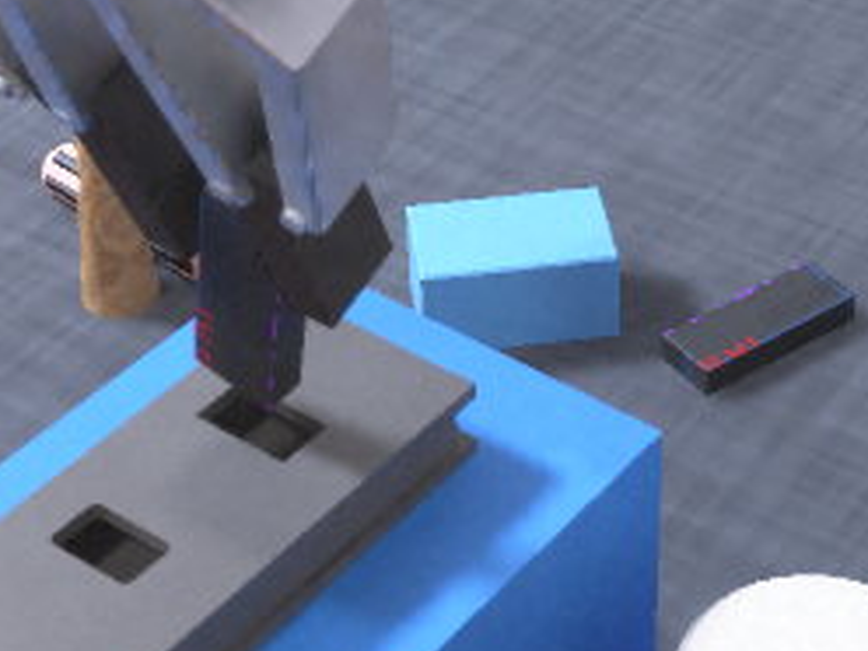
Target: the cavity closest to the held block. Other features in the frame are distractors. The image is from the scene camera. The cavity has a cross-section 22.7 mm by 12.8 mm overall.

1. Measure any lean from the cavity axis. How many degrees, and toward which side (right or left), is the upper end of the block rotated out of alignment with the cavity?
5° to the right
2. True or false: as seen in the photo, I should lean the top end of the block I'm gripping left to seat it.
True
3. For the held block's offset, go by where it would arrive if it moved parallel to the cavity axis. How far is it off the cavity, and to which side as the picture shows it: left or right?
2 mm to the left
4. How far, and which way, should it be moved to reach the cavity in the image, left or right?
2 mm right
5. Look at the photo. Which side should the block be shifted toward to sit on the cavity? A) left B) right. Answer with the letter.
B
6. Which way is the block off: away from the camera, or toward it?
away
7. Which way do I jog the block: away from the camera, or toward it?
toward
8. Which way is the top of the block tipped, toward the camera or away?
toward
